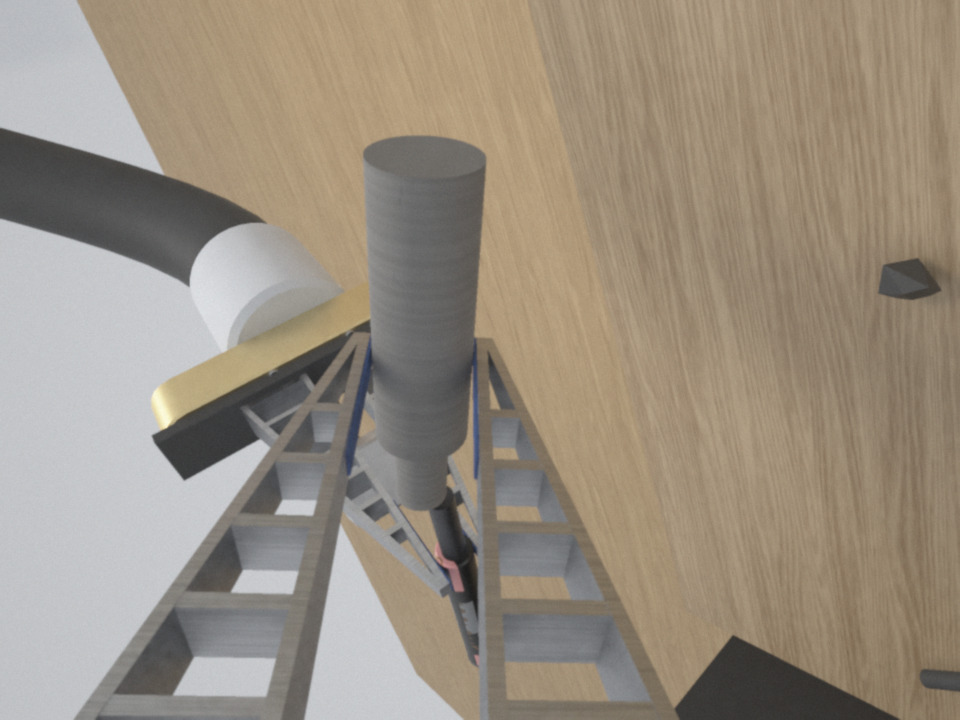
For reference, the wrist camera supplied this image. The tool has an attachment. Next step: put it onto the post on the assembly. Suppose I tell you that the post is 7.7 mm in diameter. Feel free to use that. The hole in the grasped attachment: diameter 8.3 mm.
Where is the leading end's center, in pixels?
[421, 492]

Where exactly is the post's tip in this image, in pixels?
[439, 497]

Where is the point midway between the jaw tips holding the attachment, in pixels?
[423, 345]

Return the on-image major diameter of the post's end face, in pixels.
29

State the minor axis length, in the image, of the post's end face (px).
25

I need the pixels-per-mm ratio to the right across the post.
3.8

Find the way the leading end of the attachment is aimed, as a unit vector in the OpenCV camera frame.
[-0.06, 0.80, 0.60]

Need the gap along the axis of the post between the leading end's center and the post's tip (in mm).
6.2

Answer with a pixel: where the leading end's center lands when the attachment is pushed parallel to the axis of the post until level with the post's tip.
[424, 503]

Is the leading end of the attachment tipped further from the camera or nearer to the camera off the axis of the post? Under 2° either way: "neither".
nearer

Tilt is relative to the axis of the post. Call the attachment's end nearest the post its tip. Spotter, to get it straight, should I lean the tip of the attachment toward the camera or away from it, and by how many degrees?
Away from the camera, 9.5°

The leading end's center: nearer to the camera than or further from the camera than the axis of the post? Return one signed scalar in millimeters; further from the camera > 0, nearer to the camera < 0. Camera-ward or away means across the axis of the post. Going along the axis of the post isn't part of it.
-0.6

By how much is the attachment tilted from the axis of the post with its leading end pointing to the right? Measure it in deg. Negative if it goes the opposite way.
-11.7

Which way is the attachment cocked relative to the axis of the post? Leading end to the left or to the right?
left
